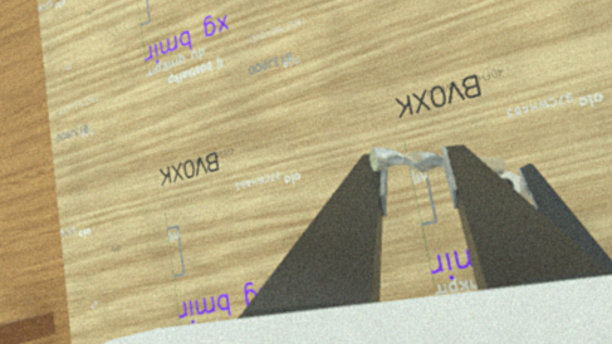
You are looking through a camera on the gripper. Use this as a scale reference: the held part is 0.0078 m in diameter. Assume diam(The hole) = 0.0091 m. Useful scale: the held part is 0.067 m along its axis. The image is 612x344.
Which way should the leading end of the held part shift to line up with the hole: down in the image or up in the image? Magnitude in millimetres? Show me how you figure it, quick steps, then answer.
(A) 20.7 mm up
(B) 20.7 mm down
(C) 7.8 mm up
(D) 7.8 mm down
Leading end at (499, 167), hole at (504, 187)
Gap along the axis ≈ 15.1 mm
Pushed straight in, it lands at (505, 169)
Its miss has a component of 17.4 px up in the image
Scale that way ≈ 2.22 px/mm
Offset = 17.4 / 2.22 = 7.8 mm
=> D

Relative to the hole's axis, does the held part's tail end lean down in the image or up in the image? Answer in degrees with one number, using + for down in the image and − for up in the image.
2

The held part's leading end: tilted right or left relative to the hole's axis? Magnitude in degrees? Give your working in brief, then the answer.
Leading end at (499, 167)
50 mm back along its center line: (413, 161)
If it were straight, that would be at (467, 153)
The difference has a component of 58.2 px left
At about 2.91 px/mm, that's 58.2 / 2.91 = 20.0 mm
Its tail end leans asin(20.0 / 50) = 24° that way, so its leading end points right
=> 24° right
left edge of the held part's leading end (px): (493, 167)
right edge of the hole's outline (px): (514, 187)
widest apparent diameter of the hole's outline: 20 px
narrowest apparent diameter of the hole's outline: 20 px
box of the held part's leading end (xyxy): [493, 159, 505, 174]
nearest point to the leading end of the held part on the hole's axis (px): (497, 185)
